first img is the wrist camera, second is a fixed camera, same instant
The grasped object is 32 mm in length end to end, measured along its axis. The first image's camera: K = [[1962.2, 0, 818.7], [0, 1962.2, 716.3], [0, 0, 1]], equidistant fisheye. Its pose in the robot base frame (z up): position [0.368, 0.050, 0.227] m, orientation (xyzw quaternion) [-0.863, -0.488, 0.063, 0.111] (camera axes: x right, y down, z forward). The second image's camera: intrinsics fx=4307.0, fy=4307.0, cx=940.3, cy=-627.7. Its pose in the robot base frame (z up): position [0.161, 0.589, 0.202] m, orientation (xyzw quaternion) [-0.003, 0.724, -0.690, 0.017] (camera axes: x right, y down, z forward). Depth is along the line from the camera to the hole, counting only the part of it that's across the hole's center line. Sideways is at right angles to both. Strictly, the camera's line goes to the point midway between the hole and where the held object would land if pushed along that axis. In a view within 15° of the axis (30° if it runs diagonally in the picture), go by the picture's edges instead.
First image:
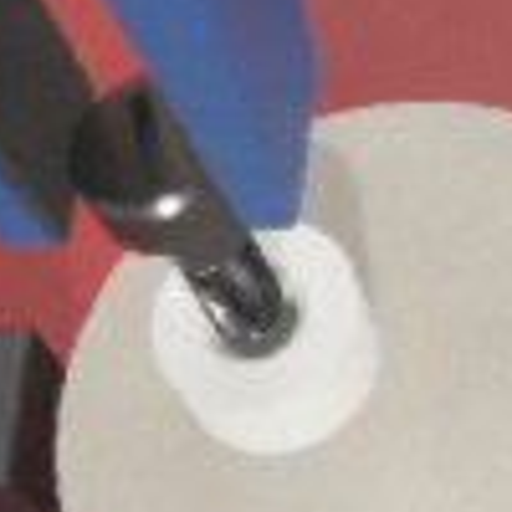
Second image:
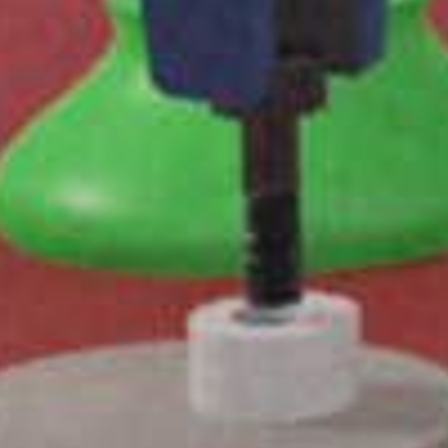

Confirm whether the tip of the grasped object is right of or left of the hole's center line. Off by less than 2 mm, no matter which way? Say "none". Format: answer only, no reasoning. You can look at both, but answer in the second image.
none
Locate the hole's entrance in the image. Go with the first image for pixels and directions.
(253, 312)
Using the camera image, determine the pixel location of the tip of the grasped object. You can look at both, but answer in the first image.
(247, 306)
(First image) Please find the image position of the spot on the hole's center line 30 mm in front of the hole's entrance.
(165, 161)
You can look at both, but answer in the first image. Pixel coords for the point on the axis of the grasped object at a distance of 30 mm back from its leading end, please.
(157, 152)
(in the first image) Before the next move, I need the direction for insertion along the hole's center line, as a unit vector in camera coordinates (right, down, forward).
[0.00, 0.25, 0.97]
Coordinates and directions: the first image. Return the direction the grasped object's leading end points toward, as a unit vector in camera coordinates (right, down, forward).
[0.00, 0.25, 0.97]
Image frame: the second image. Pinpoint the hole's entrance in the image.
(274, 314)
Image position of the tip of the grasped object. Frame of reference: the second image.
(274, 301)
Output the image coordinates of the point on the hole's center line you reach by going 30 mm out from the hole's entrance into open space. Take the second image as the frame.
(267, 83)
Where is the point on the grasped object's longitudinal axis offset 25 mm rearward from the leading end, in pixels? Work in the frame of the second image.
(268, 108)
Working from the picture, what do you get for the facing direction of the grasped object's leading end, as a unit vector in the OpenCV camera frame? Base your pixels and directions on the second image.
[0.02, 1.00, 0.05]
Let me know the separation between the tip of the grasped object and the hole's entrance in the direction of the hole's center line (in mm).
1.7 mm
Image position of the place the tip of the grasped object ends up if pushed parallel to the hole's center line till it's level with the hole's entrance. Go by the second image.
(274, 314)
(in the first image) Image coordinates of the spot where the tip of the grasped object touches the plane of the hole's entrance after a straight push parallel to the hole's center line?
(251, 313)
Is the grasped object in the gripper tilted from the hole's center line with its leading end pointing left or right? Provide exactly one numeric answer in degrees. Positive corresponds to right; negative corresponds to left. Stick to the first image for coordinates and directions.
0.0
